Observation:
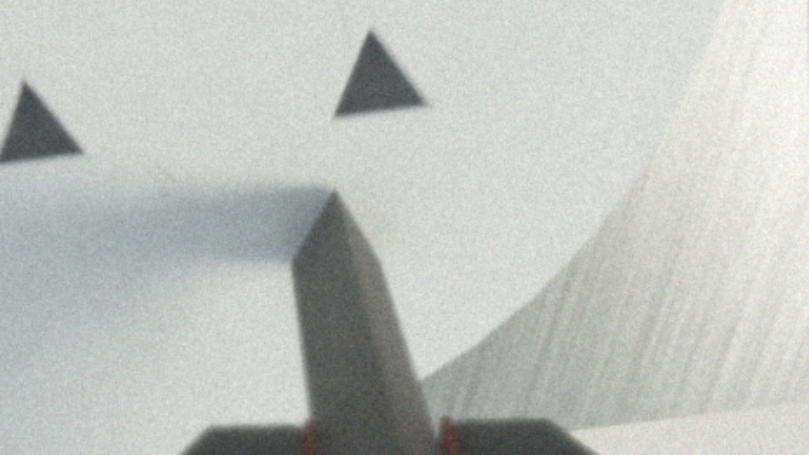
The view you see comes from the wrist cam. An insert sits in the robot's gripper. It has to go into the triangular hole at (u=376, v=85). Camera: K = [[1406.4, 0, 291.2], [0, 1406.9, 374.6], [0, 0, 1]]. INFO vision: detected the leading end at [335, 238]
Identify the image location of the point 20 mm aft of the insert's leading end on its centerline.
[353, 313]

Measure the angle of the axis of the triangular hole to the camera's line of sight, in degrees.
6.6

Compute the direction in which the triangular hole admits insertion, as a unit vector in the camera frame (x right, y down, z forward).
[0.01, -0.30, 0.95]

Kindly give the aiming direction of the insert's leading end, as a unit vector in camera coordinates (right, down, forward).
[-0.04, -0.38, 0.93]

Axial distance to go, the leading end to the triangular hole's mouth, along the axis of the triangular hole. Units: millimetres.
Hard to tell when looking along the axis: roughly 0 to 7 mm. A look from the side would settle it.

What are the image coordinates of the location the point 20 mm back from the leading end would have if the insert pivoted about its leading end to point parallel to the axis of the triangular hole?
[341, 293]

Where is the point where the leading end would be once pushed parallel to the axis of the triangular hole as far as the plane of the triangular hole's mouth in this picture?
[335, 237]

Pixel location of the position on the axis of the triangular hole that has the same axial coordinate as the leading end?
[376, 86]

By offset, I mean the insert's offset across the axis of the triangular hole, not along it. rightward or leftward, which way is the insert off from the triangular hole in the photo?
leftward

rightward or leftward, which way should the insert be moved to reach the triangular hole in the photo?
rightward

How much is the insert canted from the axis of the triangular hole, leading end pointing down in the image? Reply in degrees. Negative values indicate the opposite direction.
-4.6

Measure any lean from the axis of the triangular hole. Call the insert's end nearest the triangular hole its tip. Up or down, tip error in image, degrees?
Up 4.6°

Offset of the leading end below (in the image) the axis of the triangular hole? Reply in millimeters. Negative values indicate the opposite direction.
+13

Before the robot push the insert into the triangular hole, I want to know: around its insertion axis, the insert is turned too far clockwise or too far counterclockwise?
Too far clockwise

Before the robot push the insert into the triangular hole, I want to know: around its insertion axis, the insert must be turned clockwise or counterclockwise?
Counterclockwise

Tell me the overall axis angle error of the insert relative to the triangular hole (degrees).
5.2
